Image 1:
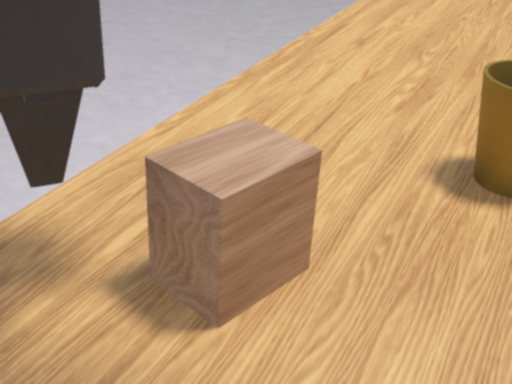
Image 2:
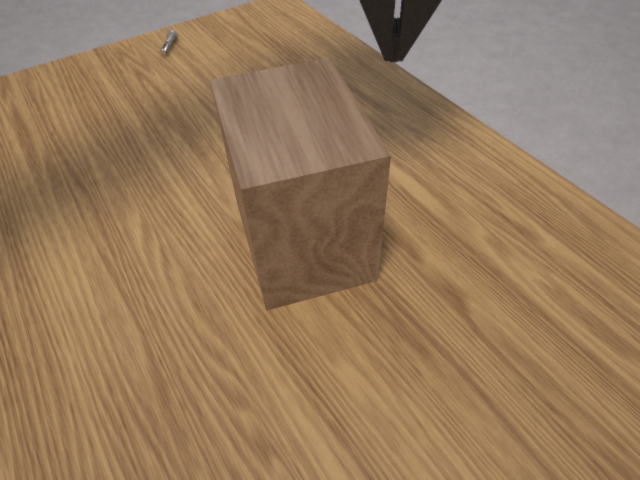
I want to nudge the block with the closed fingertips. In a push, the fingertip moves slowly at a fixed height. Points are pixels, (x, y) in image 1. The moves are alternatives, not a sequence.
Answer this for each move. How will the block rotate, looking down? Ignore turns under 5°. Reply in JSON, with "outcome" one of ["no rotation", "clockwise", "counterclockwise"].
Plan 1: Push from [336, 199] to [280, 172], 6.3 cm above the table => {"outcome": "counterclockwise"}
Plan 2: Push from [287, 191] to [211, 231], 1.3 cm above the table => {"outcome": "counterclockwise"}
